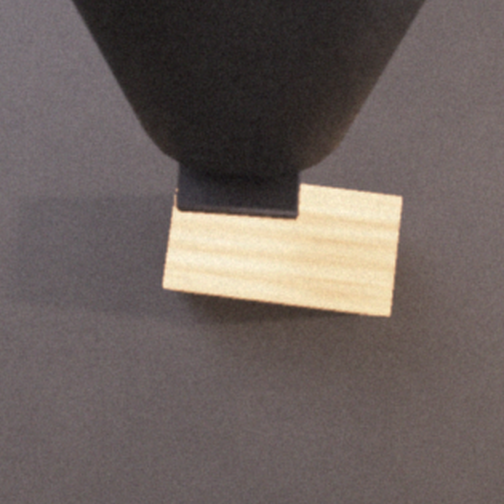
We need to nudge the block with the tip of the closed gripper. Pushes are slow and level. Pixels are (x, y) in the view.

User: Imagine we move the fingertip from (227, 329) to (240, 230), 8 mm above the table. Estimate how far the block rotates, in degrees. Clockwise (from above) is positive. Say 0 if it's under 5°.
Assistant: 45

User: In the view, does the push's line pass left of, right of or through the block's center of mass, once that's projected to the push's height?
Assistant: Left of it

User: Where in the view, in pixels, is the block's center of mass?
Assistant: (279, 248)

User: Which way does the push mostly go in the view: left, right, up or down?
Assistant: up
